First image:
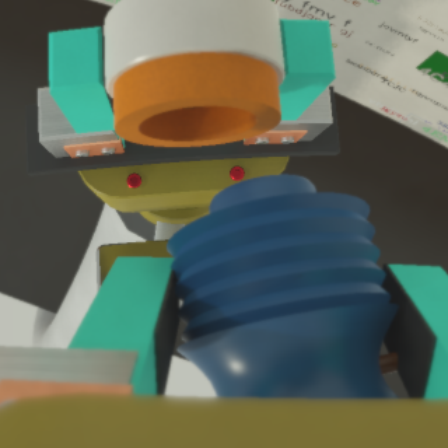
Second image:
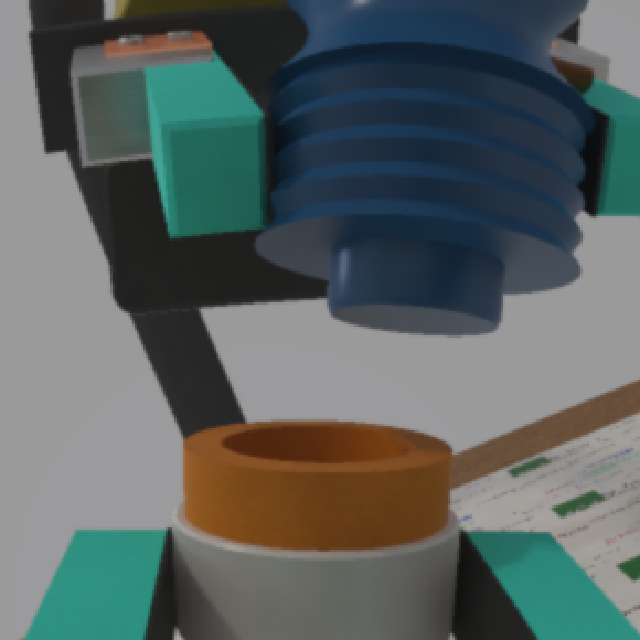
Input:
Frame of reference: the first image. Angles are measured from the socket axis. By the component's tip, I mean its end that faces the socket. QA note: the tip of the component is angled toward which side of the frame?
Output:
Left
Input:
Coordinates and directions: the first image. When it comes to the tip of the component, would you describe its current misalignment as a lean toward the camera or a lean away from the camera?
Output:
Away
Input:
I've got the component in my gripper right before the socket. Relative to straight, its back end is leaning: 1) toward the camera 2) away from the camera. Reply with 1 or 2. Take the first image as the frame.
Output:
1
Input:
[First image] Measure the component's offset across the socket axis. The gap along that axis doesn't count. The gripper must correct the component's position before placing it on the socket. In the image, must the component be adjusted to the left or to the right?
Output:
To the left
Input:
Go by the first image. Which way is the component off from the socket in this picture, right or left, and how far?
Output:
Right, 11.5 mm
